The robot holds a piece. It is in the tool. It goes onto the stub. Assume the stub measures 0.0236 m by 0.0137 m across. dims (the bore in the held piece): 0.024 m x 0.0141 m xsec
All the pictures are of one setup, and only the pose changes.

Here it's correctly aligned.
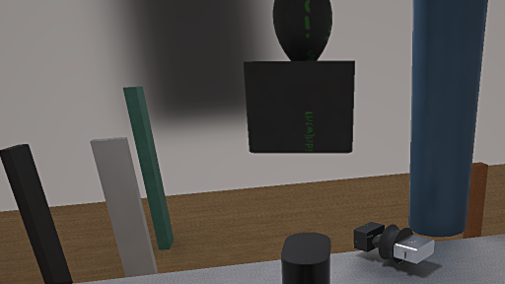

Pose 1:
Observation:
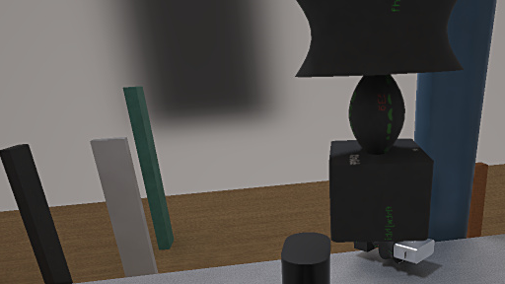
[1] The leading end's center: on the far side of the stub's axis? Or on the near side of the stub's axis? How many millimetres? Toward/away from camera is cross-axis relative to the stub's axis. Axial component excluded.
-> 0 mm
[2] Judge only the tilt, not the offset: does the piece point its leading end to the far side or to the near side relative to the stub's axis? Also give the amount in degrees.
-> 0.4° to the far side
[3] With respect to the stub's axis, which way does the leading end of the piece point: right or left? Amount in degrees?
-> 2.0° right
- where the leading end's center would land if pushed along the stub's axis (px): (372, 248)

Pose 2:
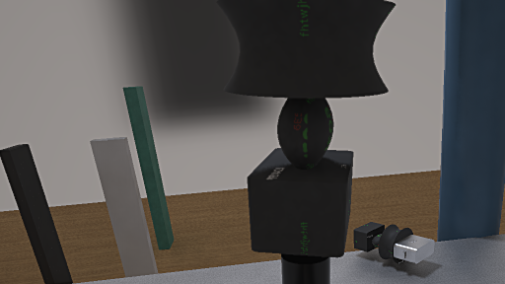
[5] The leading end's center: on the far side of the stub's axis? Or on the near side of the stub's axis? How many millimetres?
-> 0 mm
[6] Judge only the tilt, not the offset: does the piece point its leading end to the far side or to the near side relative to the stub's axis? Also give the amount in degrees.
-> 2.6° to the far side
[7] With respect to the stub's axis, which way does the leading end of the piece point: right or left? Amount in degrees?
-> 1.0° left
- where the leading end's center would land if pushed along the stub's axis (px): (306, 246)

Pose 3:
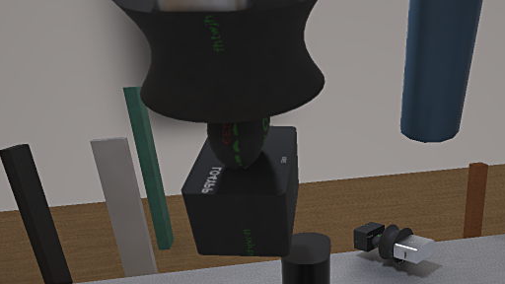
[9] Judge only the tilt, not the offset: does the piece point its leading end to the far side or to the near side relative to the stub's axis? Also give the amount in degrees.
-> 18.6° to the far side
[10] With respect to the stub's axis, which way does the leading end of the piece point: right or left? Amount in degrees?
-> 1.8° right
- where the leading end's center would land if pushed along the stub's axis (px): (255, 247)

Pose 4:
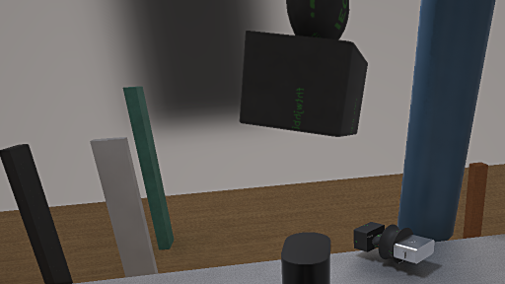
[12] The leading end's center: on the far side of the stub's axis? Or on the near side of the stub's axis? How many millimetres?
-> 0 mm
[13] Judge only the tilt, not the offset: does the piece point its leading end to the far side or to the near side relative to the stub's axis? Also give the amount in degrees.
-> 5.1° to the near side
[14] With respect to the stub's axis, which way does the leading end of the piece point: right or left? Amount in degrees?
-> 7.8° left
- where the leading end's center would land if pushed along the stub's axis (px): (306, 246)
